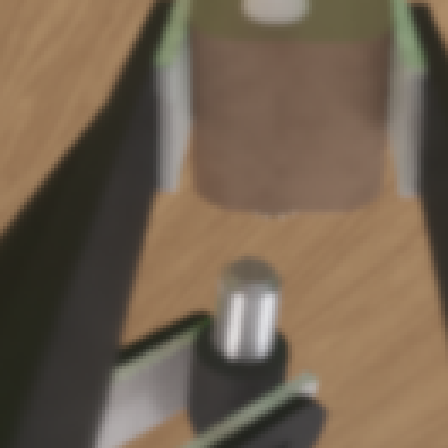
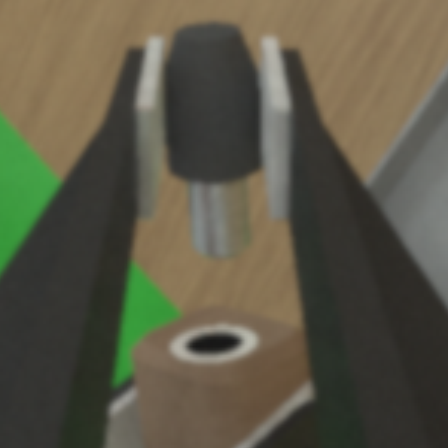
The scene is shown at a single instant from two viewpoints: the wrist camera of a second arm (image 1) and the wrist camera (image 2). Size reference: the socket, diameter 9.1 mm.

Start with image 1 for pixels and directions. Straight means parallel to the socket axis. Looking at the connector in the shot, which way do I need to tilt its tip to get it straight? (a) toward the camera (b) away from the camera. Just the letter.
a
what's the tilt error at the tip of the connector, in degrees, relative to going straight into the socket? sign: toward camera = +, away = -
-3°
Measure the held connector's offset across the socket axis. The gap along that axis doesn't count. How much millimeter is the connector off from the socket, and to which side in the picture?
3 mm to the left
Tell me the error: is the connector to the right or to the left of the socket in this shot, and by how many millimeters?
To the left, 3 millimeters
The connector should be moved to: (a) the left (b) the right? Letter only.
b
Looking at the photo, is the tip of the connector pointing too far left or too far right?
It's pointing too far right.
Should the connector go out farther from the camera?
No
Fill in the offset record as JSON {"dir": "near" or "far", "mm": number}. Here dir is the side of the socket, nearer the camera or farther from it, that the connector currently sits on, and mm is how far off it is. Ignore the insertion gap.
{"dir": "far", "mm": 1}
